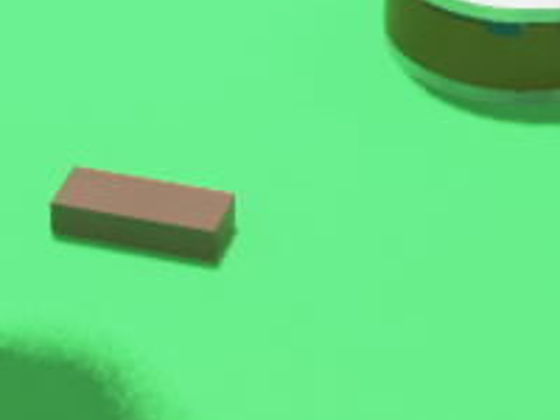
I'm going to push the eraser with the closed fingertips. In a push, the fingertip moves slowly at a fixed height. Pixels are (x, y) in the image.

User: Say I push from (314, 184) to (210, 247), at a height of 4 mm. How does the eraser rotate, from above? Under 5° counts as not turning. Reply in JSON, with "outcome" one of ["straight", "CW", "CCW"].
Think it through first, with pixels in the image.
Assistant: In the image, it goes mostly left.
The center of mass is at (142, 212).
The push's line passes below the center of mass.
Pushing left, below the center of mass, turns it clockwise.
Answer: {"outcome": "CW"}
